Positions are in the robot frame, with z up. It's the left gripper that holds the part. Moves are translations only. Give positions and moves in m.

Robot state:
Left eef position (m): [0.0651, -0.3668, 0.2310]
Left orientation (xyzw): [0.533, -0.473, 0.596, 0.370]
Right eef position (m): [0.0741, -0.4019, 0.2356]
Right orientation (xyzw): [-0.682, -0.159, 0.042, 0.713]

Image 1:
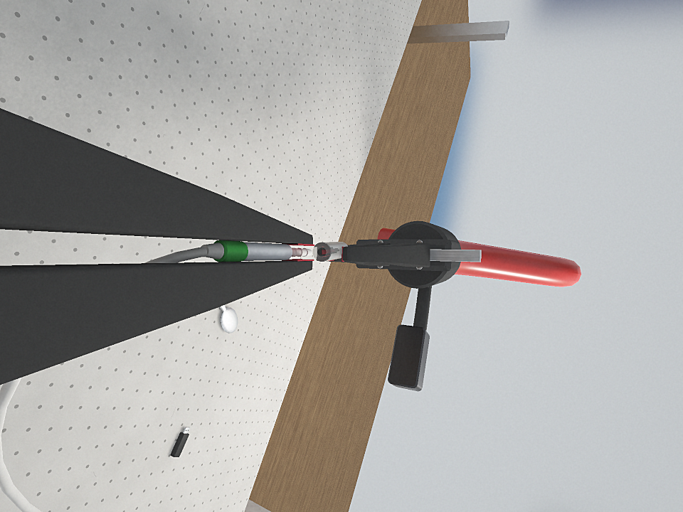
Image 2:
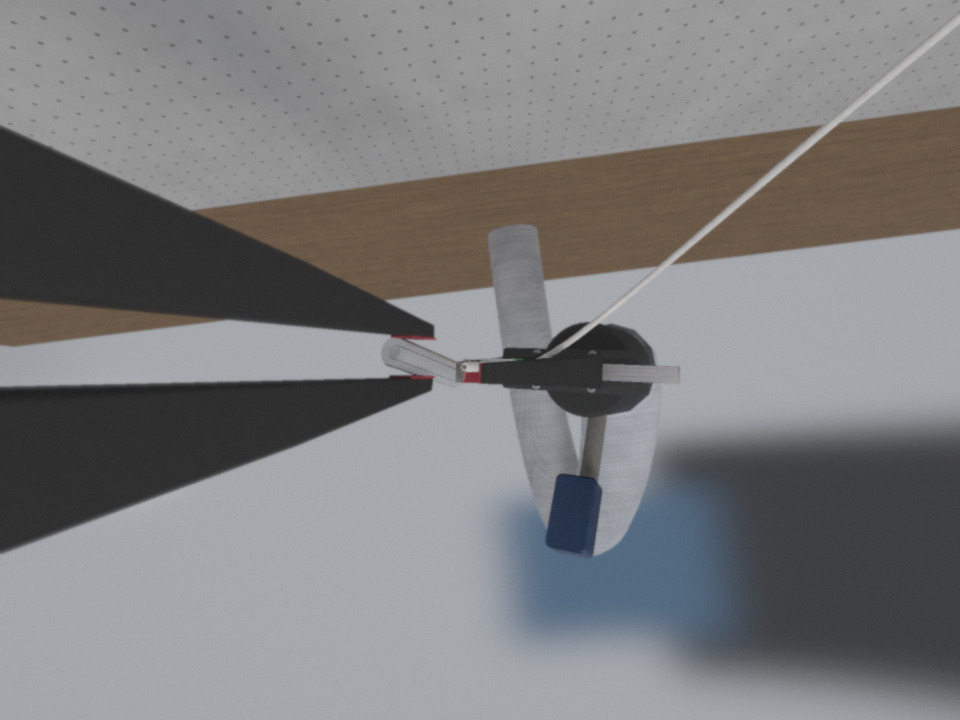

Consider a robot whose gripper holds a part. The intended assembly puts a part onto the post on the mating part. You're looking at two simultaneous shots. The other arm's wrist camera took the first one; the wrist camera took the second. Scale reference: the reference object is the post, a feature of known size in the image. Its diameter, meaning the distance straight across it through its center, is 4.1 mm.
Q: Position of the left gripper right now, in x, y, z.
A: [0.0651, -0.3668, 0.2310]

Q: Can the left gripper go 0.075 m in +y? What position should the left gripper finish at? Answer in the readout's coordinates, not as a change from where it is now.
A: [0.0651, -0.2918, 0.2310]
